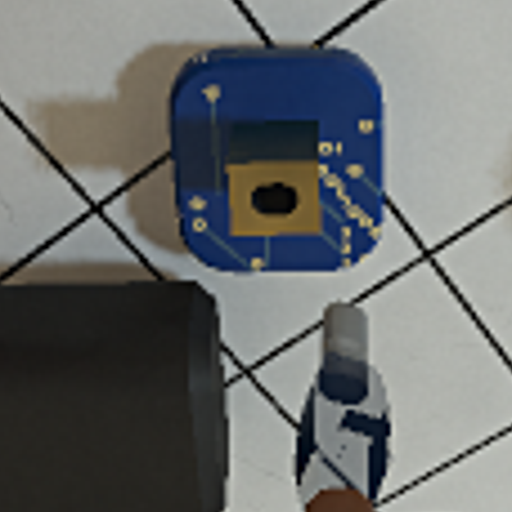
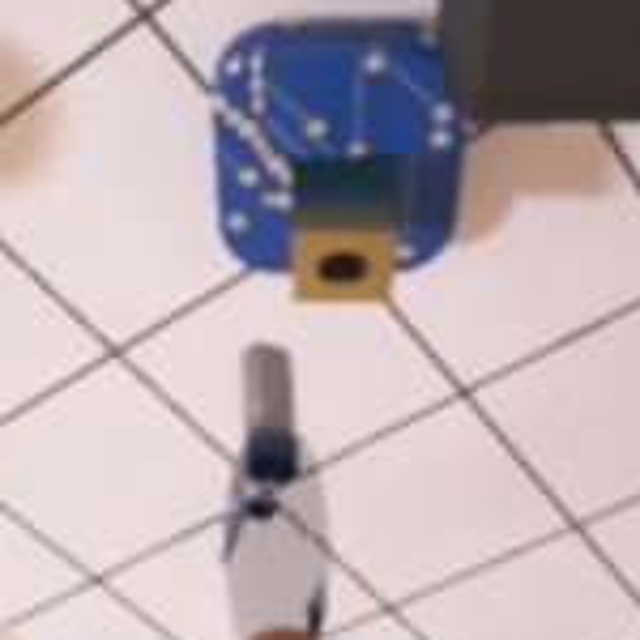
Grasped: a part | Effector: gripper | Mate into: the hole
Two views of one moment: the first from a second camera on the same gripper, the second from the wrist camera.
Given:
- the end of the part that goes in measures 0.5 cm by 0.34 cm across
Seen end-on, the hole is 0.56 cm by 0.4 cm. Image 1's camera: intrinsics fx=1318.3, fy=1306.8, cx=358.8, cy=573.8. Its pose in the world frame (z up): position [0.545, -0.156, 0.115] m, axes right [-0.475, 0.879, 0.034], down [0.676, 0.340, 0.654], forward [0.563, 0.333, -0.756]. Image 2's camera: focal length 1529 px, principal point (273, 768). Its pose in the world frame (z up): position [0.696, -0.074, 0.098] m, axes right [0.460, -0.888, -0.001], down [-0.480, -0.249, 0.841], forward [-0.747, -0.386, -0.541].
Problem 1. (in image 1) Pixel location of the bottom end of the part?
(345, 316)
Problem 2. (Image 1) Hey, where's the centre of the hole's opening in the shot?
(274, 199)
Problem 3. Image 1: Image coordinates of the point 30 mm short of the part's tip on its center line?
(340, 483)
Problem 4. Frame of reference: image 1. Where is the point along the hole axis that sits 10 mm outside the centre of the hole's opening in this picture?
(273, 238)
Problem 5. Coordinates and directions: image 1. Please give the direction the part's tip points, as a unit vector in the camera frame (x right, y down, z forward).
[0.01, -0.66, 0.75]
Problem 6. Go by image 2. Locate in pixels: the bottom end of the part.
(265, 357)
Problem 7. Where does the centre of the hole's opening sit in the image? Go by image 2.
(343, 268)
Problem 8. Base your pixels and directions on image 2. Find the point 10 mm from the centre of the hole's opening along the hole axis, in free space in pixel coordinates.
(345, 335)
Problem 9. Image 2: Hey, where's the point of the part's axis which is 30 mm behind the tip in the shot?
(279, 607)
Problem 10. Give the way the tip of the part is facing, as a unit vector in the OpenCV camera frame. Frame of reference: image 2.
[-0.04, -0.84, 0.55]
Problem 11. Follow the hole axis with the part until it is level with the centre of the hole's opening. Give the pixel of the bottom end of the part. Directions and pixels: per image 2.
(266, 227)
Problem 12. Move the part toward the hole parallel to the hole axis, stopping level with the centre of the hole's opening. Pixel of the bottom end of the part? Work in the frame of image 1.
(341, 238)
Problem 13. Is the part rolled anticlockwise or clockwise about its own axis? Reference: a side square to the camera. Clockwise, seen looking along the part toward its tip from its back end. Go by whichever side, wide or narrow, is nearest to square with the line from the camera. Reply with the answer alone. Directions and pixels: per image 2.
Clockwise
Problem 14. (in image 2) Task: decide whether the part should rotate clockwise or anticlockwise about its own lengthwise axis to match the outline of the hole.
Anticlockwise
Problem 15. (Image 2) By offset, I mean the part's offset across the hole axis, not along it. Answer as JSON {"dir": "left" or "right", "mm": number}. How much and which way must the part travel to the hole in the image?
{"dir": "right", "mm": 7.7}
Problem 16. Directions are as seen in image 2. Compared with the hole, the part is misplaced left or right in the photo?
Left
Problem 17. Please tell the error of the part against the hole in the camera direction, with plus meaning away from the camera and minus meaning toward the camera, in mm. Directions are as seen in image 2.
-5.2 mm
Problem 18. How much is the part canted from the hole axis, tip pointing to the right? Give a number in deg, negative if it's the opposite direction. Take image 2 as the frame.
-2.3
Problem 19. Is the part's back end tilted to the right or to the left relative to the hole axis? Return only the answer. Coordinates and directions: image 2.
Right
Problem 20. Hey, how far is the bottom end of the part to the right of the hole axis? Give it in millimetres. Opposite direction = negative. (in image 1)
7.8
